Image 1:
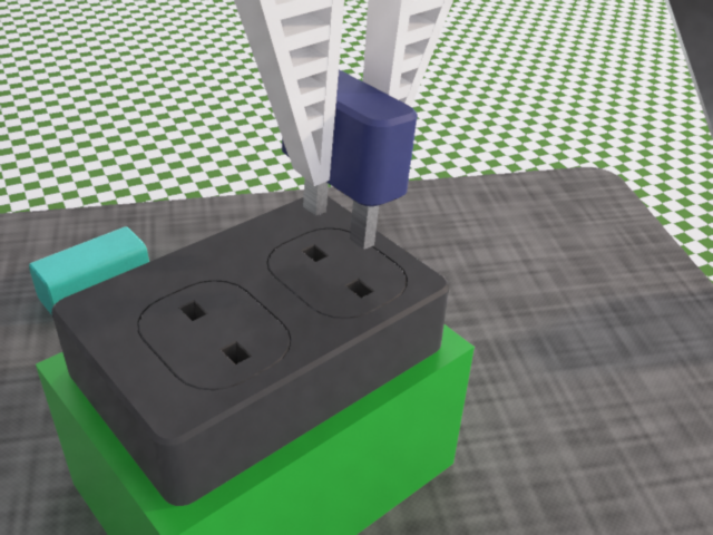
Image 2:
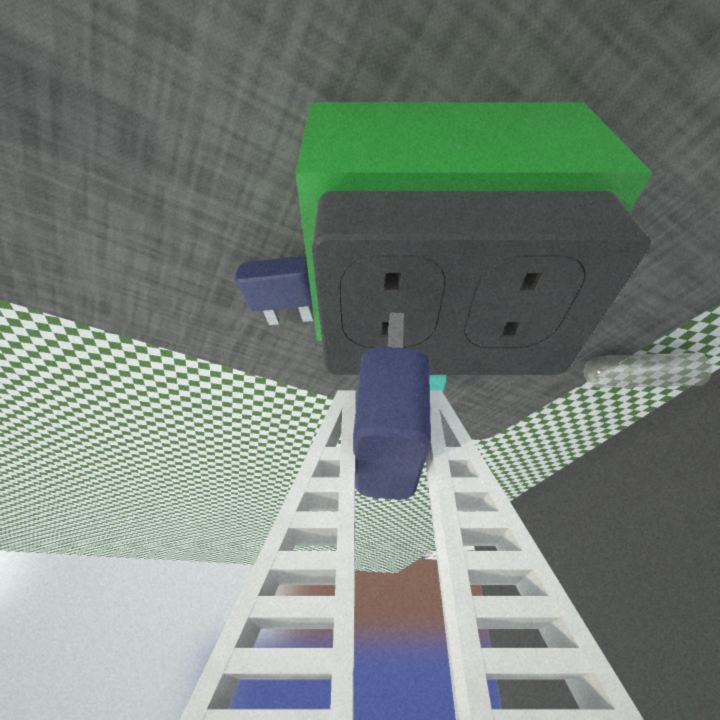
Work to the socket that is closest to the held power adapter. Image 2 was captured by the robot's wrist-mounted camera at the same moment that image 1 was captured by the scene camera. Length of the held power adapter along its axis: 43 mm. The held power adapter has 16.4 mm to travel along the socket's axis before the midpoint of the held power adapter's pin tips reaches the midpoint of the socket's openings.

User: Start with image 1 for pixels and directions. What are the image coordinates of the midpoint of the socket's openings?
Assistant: (336, 270)

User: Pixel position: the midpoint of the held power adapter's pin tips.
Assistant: (337, 226)

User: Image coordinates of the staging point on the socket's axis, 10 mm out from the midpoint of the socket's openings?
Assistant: (337, 244)

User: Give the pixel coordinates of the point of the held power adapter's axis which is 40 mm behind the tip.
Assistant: (348, 99)

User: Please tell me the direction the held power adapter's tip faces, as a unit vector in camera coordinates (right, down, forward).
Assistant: [-0.09, 0.82, 0.57]

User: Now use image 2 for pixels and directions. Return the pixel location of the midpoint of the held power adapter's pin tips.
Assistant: (393, 343)

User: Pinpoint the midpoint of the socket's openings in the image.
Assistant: (390, 307)

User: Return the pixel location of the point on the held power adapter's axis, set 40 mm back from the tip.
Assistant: (388, 463)

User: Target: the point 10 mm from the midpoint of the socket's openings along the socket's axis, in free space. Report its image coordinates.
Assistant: (392, 328)

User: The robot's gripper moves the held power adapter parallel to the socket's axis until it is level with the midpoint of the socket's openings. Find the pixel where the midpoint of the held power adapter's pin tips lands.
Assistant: (391, 307)

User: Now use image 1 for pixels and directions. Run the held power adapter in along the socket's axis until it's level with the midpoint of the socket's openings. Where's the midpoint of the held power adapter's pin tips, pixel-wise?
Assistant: (336, 270)

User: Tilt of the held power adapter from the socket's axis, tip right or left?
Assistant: Left

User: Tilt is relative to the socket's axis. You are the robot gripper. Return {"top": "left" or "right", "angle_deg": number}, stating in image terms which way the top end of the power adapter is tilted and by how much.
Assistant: {"top": "right", "angle_deg": 3}

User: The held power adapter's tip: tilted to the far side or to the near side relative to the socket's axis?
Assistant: Near side

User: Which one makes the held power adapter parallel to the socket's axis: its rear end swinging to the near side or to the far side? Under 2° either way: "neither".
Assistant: Near side

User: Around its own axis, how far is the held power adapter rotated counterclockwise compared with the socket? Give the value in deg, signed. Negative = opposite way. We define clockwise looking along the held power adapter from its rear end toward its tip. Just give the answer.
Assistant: 0

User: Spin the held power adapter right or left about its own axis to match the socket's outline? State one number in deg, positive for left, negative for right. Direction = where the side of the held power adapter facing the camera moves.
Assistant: 0
